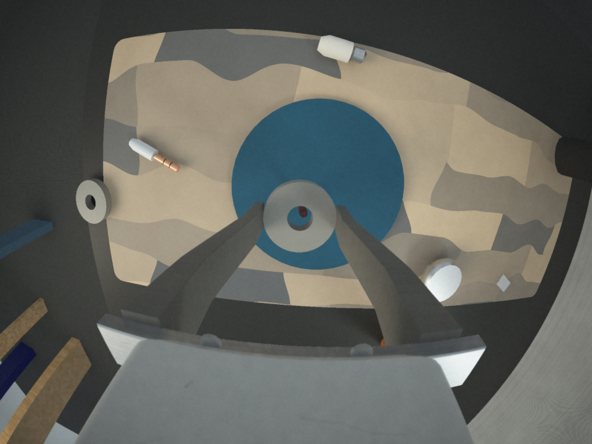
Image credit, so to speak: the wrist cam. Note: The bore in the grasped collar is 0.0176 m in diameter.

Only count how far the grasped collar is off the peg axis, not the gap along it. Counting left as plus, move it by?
-3.2 mm
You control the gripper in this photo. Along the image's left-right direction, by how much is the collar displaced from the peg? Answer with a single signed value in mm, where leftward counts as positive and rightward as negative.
+3.2 mm
